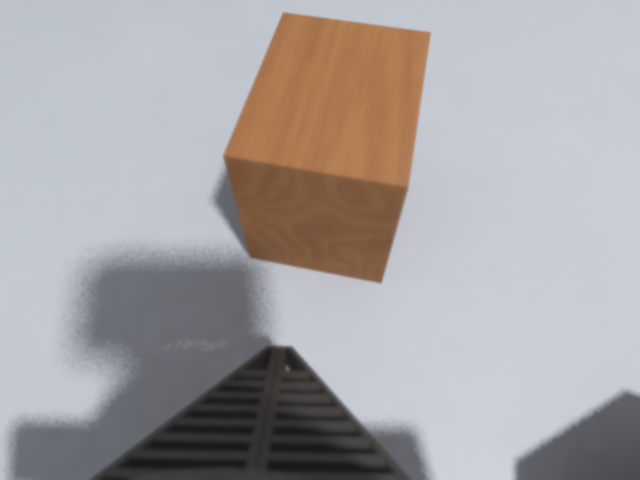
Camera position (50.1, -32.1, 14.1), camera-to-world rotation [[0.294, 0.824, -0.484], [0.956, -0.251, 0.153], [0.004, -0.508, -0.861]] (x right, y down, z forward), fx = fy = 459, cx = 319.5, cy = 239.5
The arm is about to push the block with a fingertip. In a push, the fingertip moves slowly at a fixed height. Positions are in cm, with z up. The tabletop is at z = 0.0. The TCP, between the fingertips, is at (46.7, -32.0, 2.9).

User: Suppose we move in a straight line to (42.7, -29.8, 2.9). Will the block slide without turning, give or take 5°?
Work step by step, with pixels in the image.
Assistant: The push goes from (279, 355) to (321, 207).
In the image, it goes mostly up.
The center of mass is at (334, 153). Projected to the push's height, it's at (334, 148).
The push's line passes through the center of mass.
Pushing up, through the center of mass, slides it with almost no turn.
Answer: Yes

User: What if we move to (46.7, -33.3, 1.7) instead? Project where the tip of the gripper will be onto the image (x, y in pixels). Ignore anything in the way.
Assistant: (238, 381)

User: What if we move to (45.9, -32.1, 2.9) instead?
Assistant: (269, 326)

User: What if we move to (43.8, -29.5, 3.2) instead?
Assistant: (341, 228)
